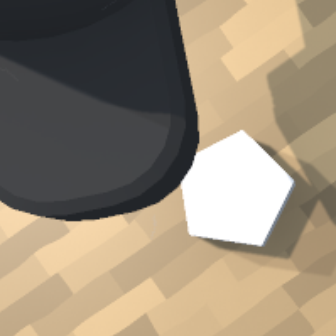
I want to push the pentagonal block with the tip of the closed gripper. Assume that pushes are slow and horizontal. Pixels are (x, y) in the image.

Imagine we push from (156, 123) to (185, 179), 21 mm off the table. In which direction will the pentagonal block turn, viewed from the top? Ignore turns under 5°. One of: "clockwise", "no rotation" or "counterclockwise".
counterclockwise
